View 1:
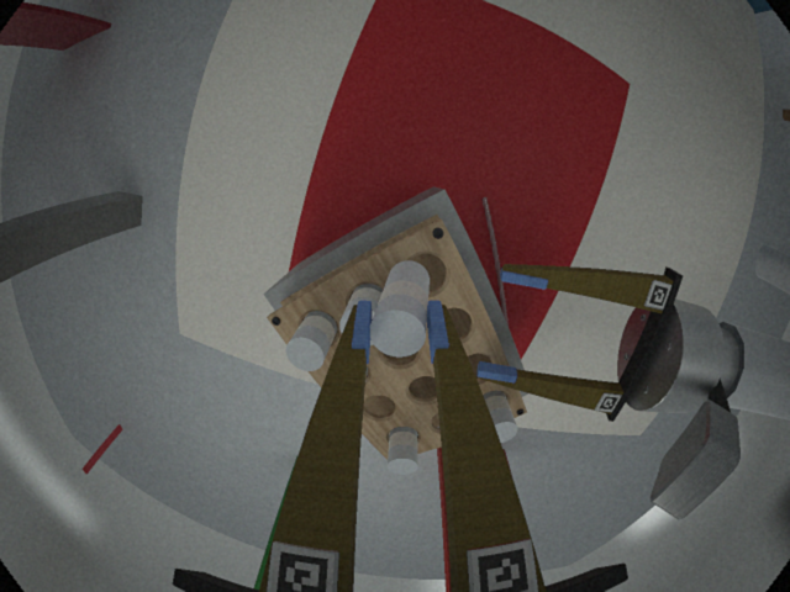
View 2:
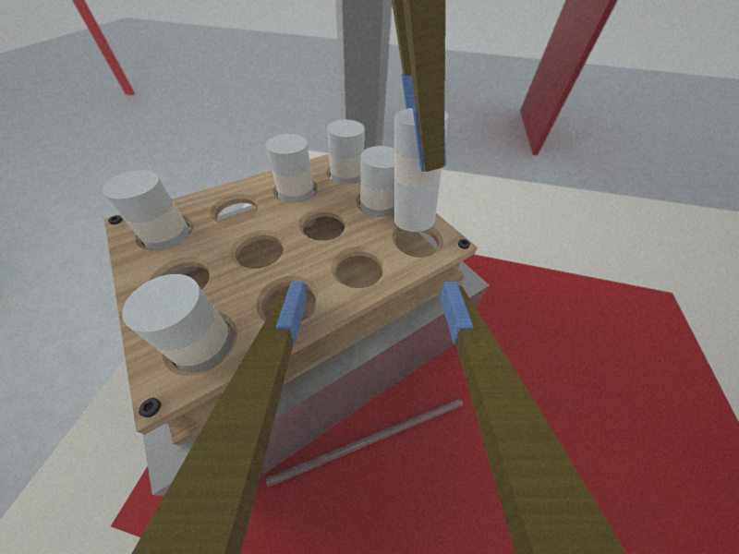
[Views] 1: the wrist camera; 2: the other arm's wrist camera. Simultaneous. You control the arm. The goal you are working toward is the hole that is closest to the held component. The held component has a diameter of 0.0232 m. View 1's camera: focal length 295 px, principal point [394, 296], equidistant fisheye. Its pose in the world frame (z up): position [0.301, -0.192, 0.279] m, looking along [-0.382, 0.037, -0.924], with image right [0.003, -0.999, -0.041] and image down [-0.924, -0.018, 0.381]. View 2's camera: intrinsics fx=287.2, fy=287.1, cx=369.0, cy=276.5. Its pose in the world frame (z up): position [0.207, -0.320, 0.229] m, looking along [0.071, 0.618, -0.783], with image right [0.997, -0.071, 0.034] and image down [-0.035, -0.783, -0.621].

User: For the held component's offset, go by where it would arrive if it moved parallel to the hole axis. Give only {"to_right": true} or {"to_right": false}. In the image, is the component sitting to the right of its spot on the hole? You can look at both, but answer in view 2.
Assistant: {"to_right": false}
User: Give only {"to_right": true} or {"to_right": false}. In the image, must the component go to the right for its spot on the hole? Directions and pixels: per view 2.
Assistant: {"to_right": true}
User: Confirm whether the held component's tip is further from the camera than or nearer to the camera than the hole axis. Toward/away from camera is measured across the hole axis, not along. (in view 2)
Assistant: further
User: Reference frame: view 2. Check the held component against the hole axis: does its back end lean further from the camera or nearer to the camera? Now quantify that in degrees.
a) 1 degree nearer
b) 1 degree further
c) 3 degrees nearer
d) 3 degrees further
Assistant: d
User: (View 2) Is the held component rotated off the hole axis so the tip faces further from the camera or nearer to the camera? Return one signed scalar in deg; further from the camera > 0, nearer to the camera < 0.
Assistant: -3
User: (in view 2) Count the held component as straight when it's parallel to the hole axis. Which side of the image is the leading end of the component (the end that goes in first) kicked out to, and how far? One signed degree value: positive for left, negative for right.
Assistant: -6°
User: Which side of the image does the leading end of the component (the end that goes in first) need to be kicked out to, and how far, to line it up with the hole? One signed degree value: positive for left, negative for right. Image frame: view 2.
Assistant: 6°
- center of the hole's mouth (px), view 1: [426, 275]
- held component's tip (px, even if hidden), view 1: [409, 279]
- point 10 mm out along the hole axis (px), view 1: [427, 280]
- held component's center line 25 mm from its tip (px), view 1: [404, 299]
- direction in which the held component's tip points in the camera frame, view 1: [0.13, -0.46, 0.88]
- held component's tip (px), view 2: [414, 220]
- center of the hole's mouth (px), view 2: [417, 238]
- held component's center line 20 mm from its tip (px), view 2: [416, 189]
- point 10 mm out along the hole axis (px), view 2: [420, 225]
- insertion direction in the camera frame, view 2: [-0.03, 0.62, 0.78]
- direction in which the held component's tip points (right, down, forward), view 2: [0.06, 0.68, 0.73]
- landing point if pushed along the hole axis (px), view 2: [413, 227]
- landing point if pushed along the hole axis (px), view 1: [409, 276]
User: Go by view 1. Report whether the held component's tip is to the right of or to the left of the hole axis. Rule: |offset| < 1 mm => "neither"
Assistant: left
